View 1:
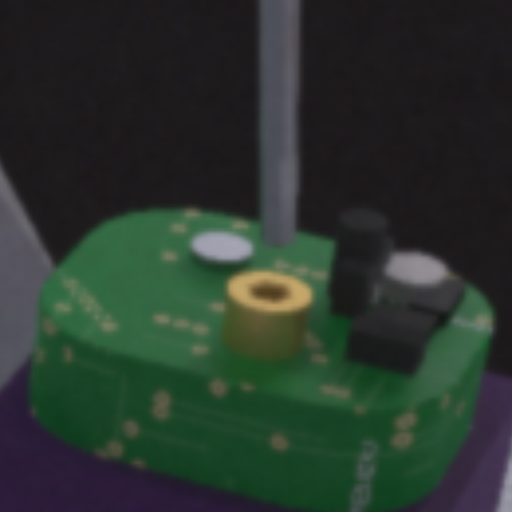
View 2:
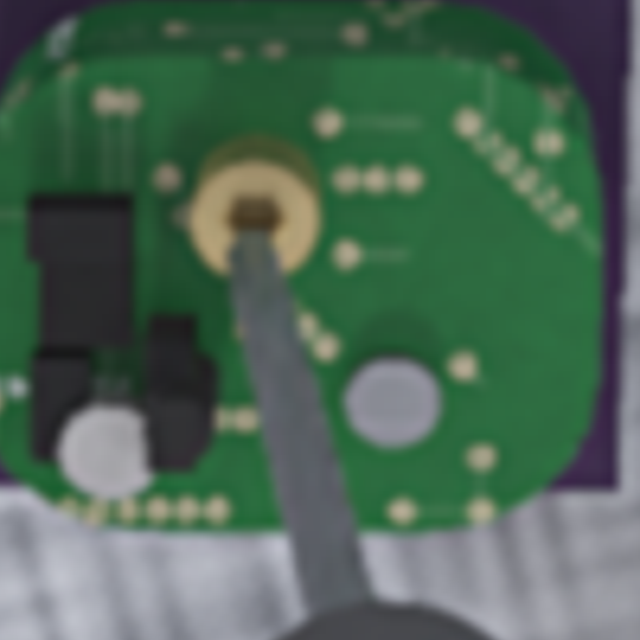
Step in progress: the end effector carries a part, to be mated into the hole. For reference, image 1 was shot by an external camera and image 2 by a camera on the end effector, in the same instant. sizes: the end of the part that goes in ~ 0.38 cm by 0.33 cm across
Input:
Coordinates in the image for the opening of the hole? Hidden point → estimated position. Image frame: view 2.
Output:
[254, 222]
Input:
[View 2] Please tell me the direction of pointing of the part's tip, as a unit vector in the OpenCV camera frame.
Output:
[-0.16, -0.11, 0.98]
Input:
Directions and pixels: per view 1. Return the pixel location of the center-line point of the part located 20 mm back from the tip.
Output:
[279, 56]
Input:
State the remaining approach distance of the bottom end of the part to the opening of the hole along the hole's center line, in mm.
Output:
5.7 mm
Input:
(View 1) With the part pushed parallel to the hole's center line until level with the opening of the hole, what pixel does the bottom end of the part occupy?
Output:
[269, 291]
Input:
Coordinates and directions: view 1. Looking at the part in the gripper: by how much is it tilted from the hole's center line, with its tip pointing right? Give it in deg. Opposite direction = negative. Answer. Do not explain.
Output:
8
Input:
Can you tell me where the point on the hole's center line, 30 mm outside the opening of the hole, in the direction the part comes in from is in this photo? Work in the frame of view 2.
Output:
[234, 407]
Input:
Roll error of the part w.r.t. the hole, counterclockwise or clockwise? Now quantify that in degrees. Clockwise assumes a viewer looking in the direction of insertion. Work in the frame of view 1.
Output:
Hard to tell from this view: probably between 19° clockwise and 11° counterclockwise. A closer look or another angle would help.
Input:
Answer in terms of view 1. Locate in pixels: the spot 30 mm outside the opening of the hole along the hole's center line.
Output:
[315, 9]
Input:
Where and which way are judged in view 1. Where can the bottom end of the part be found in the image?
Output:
[277, 240]
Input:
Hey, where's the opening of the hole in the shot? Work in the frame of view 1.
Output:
[269, 291]
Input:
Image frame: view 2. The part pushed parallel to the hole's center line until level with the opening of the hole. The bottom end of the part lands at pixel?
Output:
[254, 221]
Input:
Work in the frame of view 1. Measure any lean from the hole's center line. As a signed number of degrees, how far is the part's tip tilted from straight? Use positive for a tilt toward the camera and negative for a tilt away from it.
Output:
-4°
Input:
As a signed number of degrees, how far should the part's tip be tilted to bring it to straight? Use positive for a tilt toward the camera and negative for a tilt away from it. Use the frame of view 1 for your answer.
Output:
+4°
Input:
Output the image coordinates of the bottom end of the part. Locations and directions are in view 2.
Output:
[251, 253]
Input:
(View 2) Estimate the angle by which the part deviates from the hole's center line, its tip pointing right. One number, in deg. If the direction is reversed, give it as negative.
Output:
-6
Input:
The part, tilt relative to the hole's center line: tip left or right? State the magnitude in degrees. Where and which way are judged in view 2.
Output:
Left, 6°
